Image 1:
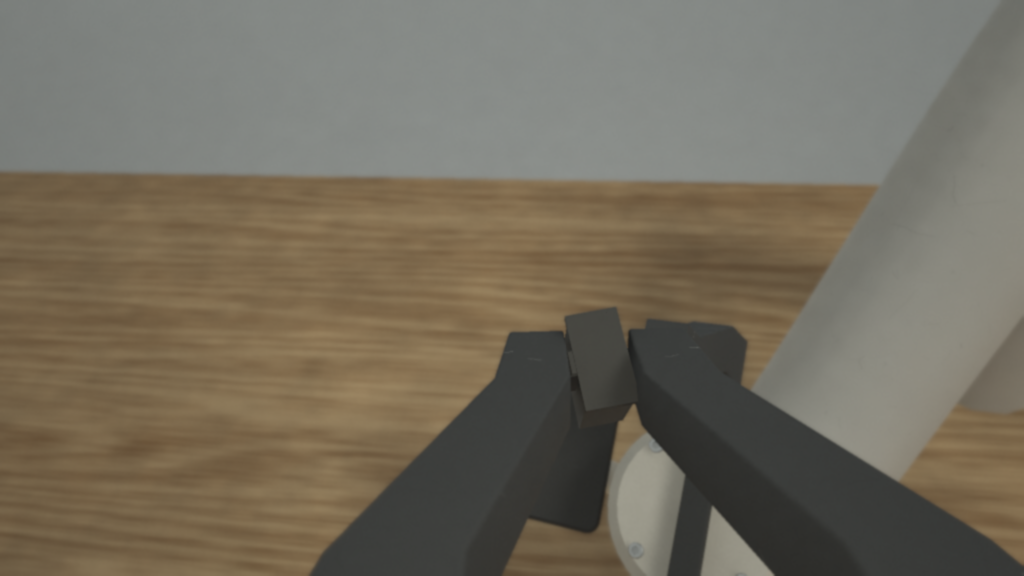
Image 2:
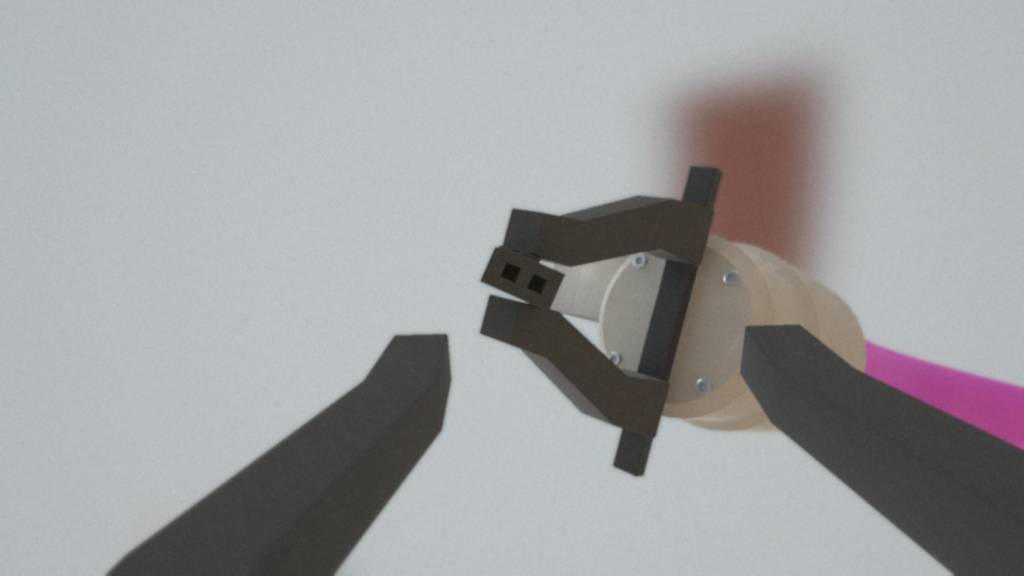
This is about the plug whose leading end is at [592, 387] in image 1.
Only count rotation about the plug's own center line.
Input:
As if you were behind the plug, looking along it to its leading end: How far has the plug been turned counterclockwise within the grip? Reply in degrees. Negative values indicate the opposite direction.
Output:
9
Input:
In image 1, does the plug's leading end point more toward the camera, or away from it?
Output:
Away
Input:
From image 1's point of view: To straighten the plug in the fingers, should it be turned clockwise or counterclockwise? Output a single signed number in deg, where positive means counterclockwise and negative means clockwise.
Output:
-9
